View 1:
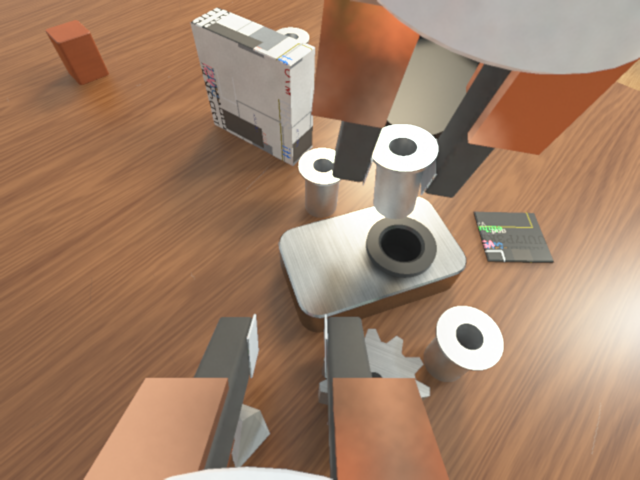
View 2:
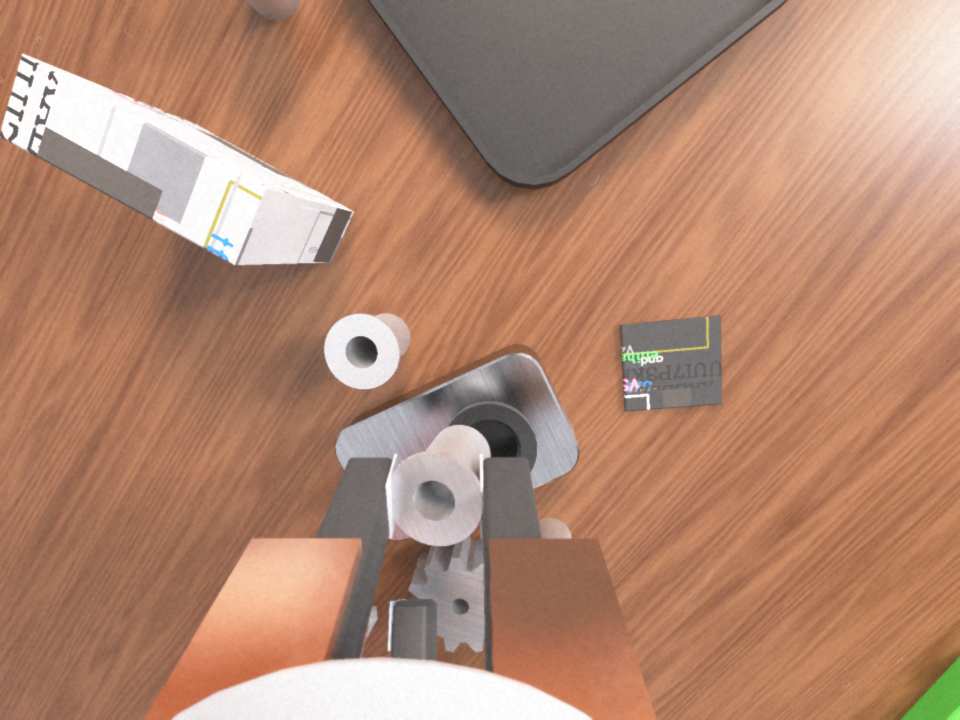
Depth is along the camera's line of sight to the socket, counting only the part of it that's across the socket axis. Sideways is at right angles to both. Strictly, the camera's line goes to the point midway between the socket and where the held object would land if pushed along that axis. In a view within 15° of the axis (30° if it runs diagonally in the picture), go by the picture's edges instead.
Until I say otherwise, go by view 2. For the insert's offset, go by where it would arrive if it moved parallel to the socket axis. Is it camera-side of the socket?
Yes.
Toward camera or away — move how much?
5 mm away from the camera.
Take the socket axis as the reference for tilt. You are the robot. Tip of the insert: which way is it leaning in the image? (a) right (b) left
a
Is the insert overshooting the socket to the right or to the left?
left
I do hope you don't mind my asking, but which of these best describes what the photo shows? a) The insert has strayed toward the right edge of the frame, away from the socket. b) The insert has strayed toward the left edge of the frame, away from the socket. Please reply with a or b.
b
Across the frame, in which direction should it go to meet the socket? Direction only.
right
